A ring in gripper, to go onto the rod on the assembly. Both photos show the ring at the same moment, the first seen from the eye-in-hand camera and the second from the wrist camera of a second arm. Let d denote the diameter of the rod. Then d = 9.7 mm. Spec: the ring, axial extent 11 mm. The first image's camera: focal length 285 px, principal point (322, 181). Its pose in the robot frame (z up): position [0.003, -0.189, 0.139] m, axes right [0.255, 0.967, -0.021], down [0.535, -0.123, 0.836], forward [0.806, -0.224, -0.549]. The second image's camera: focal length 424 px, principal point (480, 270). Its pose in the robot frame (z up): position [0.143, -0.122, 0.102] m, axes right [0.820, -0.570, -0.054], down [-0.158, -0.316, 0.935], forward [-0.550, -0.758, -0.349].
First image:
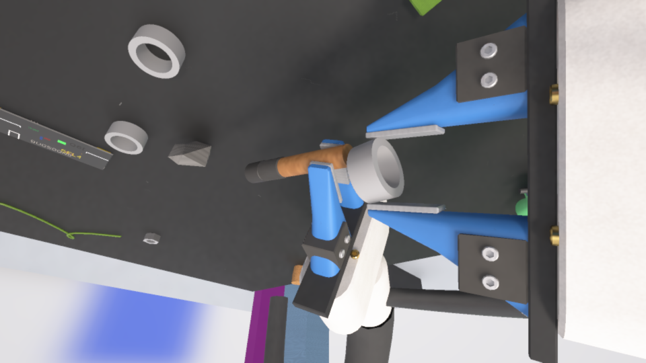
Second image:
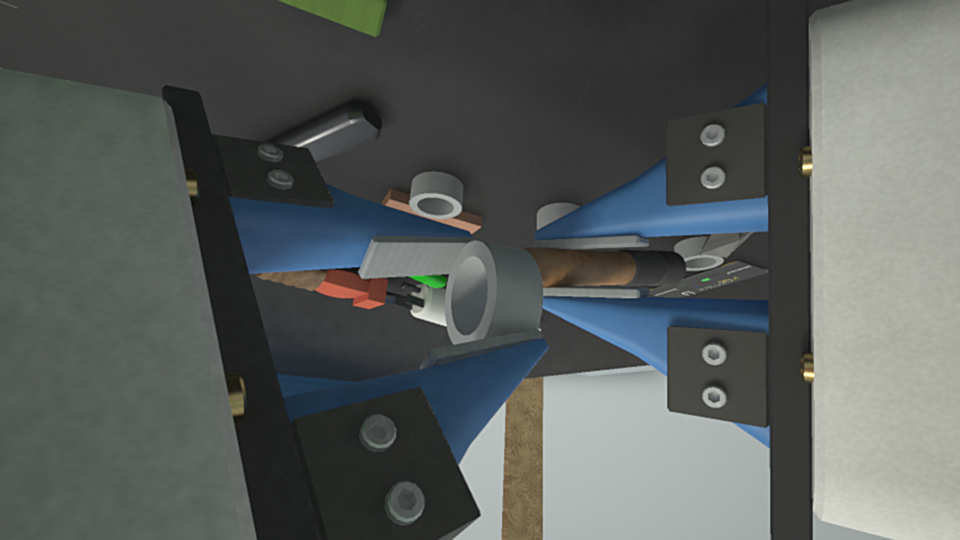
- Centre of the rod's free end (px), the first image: (349, 155)
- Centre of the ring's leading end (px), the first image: (364, 175)
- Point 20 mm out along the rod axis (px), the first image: (394, 147)
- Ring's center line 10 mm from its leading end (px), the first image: (386, 167)
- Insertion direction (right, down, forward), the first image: [-0.78, 0.10, 0.62]
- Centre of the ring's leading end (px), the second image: (512, 300)
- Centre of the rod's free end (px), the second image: (520, 267)
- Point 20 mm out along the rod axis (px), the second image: (448, 267)
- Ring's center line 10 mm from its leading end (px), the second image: (471, 296)
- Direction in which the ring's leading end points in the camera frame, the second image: [0.87, 0.13, 0.47]
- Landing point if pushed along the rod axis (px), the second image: (535, 299)
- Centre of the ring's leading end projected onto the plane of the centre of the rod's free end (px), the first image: (349, 176)
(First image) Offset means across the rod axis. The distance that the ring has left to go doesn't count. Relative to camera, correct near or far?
Far
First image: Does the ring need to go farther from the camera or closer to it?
Farther from the camera, by 2 mm.
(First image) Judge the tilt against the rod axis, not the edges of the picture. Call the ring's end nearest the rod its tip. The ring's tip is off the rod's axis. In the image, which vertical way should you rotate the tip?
Up
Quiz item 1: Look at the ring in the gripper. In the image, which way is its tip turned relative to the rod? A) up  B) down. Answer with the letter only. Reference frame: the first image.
B
